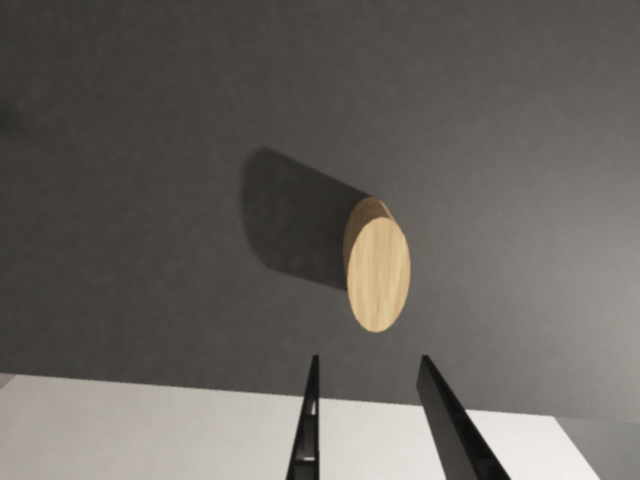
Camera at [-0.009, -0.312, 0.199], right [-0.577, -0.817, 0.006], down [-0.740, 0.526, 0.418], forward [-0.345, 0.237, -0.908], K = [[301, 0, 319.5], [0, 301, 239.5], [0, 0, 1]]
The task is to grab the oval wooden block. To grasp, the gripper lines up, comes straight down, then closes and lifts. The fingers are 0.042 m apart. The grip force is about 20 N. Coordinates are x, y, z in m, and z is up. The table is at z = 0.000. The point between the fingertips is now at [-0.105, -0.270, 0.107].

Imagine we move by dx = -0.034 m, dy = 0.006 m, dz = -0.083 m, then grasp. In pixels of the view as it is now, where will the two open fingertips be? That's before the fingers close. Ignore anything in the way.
[339, 307] and [397, 307]

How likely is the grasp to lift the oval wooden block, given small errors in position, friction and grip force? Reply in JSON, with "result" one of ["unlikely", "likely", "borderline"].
{"result": "likely"}
